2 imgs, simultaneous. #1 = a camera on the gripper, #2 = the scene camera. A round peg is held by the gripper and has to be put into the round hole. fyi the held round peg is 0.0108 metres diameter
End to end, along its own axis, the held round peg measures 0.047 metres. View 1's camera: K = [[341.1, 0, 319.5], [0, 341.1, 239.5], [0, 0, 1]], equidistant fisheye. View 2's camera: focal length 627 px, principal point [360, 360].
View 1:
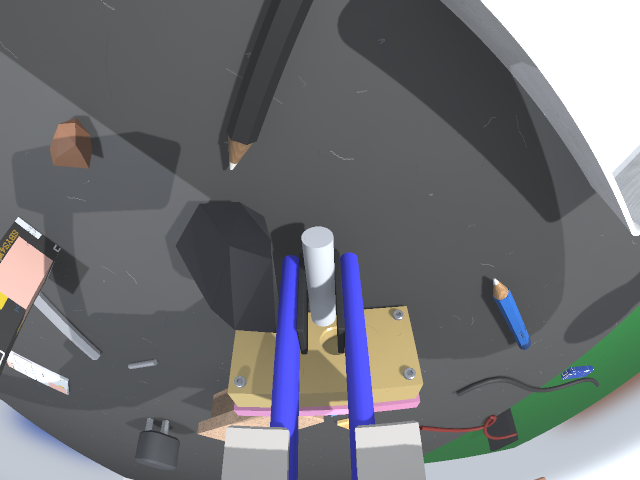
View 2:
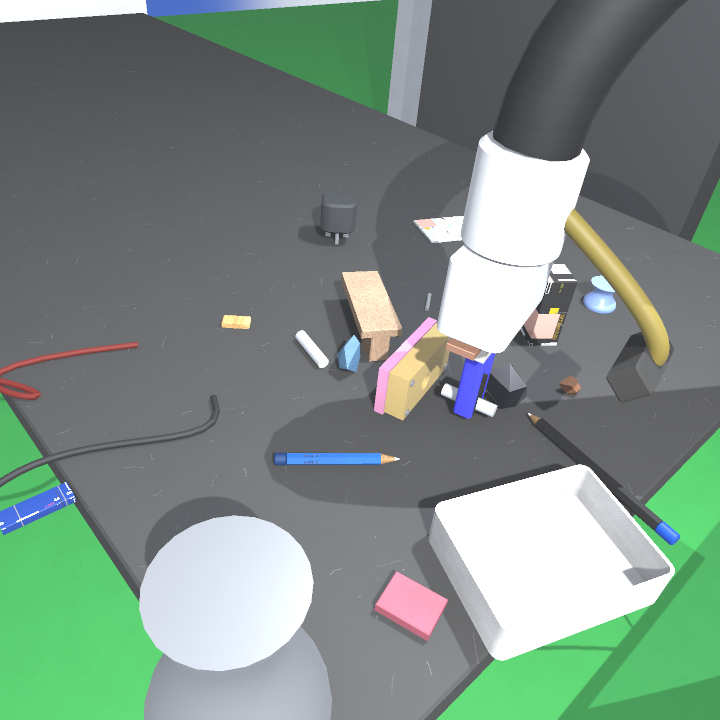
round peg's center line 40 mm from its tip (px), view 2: [487, 407]
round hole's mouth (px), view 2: [425, 381]
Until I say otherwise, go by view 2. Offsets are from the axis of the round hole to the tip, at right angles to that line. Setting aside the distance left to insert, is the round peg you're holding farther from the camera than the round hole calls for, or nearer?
Farther
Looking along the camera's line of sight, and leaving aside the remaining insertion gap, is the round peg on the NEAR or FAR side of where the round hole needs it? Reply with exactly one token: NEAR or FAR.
FAR
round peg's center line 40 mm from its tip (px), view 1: [318, 251]
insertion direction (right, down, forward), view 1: [0.05, 0.73, 0.68]
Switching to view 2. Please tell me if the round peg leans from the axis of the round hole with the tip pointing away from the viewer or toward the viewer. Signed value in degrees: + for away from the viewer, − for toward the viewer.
0
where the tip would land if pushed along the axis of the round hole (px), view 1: [325, 334]
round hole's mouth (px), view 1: [336, 340]
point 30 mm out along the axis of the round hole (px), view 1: [335, 302]
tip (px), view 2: [443, 389]
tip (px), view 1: [323, 316]
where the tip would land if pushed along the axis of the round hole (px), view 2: [427, 381]
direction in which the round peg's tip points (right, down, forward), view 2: [-0.85, -0.38, 0.37]
